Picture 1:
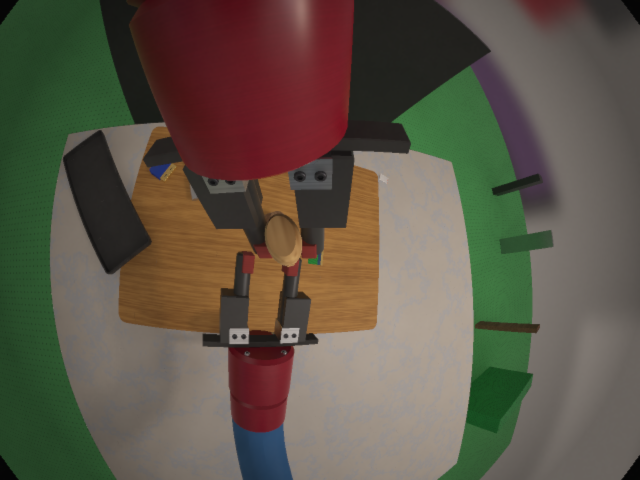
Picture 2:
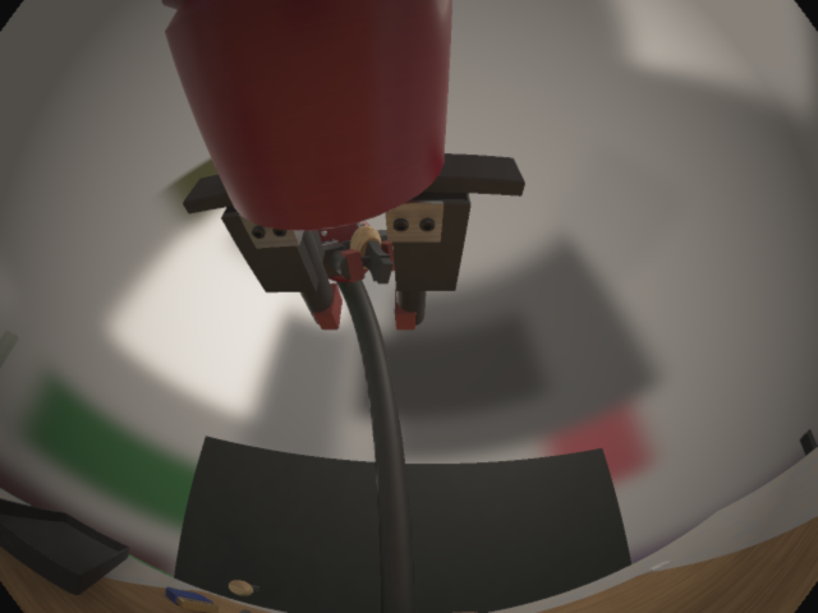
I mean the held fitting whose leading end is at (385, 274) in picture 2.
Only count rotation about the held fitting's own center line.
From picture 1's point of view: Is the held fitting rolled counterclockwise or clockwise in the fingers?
Counterclockwise
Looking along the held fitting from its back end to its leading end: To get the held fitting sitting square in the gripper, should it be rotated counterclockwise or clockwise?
Clockwise
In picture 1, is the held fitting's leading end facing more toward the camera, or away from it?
Away
